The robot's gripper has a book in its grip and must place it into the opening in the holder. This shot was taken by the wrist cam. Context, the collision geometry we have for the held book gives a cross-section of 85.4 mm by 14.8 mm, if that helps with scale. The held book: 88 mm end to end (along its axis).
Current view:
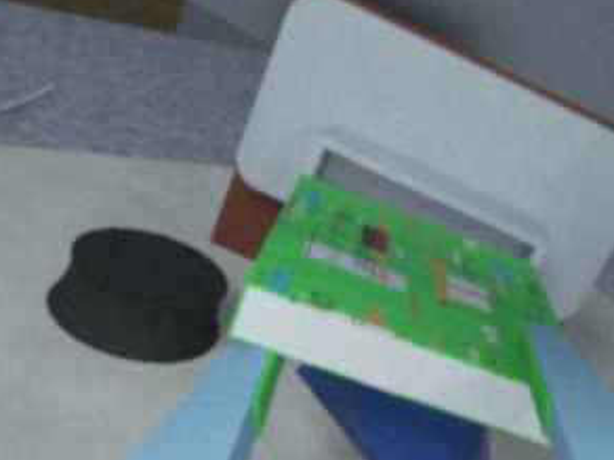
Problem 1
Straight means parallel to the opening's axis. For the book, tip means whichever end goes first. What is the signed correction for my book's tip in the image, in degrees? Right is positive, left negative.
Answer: 7°
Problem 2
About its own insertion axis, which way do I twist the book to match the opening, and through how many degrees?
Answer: Clockwise, through 2 degrees.
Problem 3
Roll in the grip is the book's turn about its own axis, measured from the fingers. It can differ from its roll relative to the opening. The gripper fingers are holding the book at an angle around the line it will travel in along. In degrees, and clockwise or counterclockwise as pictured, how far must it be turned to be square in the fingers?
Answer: 22 degrees, counterclockwise
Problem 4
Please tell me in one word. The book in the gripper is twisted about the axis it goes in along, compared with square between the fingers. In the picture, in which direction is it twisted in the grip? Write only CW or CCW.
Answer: CW
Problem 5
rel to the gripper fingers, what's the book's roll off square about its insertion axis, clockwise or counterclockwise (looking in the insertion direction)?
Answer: clockwise
